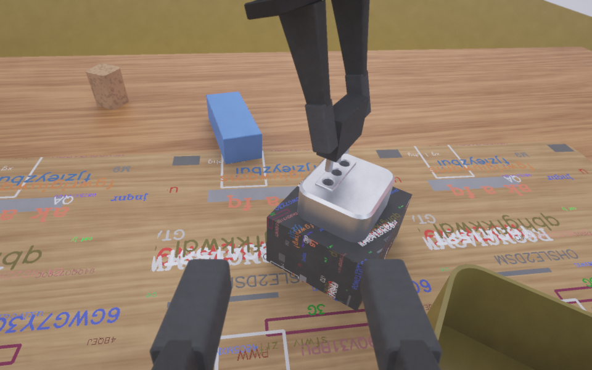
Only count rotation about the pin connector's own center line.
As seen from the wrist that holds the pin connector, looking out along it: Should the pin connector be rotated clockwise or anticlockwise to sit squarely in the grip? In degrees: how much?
0 deg
